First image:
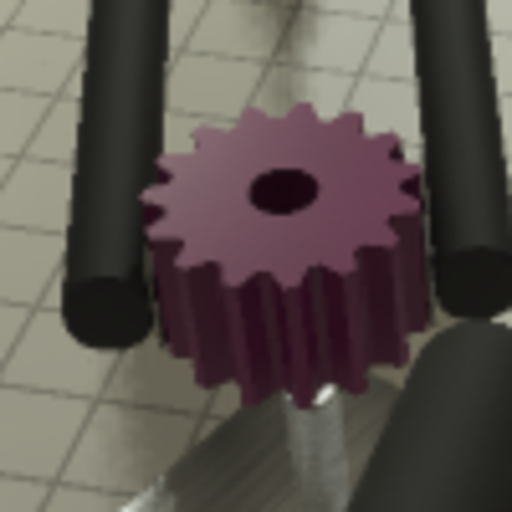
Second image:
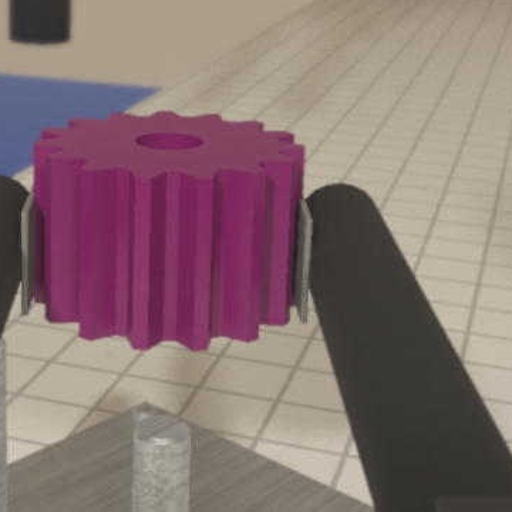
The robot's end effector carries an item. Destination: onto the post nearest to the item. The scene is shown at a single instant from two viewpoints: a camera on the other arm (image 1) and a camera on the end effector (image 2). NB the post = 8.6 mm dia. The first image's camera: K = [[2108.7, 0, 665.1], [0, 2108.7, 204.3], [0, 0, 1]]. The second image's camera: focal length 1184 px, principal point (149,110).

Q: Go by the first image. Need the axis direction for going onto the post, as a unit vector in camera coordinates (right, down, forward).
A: [-0.03, 0.74, 0.67]

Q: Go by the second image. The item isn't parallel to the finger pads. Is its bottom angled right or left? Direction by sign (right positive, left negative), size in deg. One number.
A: 0.0

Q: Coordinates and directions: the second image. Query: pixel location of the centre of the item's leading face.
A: (165,296)

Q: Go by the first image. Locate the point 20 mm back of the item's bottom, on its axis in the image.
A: (285,210)

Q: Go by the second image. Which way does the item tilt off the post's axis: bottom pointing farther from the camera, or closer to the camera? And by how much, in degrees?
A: 0.0 degrees

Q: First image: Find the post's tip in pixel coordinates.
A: (310,388)

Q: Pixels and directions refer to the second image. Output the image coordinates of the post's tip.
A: (162,426)

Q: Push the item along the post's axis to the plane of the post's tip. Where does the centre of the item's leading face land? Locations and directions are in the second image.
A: (162,417)

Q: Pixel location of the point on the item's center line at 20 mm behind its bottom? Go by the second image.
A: (168,166)

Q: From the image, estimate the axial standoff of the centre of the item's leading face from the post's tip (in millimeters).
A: 19.5 mm

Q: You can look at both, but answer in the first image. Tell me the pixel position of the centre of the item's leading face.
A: (298,311)

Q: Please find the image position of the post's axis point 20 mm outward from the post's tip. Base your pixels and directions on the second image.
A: (165,301)

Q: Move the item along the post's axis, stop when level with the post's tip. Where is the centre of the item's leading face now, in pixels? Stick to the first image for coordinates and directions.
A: (310,401)

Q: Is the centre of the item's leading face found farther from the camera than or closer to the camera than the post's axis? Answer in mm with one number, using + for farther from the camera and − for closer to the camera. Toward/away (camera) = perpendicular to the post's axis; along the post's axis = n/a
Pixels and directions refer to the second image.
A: 2.9

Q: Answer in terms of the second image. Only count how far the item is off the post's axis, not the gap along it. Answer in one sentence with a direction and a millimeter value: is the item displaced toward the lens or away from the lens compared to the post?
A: It is displaced 2.9 mm away from the lens.

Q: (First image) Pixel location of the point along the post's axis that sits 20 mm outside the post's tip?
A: (298,295)

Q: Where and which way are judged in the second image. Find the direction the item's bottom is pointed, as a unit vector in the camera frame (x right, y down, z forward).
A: [-0.02, 0.97, 0.22]
